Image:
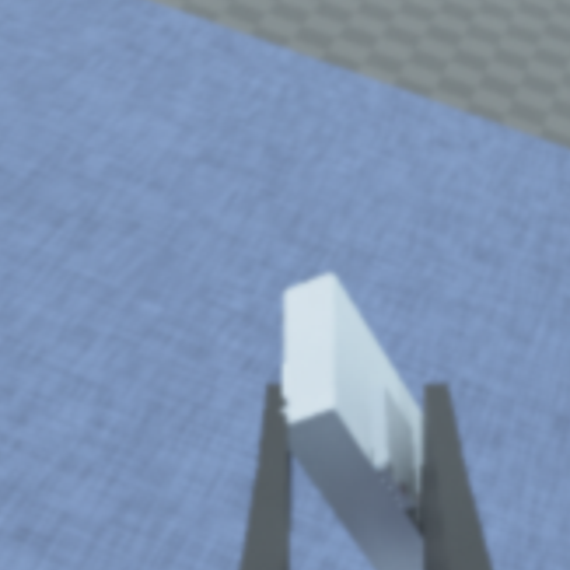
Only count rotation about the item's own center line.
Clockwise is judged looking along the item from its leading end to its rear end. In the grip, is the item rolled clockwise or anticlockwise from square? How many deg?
clockwise, 26 degrees
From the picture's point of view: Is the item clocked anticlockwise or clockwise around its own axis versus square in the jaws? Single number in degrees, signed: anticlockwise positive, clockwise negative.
26
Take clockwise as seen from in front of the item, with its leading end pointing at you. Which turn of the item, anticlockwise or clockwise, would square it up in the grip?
anticlockwise
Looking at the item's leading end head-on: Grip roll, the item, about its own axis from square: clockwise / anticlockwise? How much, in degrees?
clockwise, 26 degrees
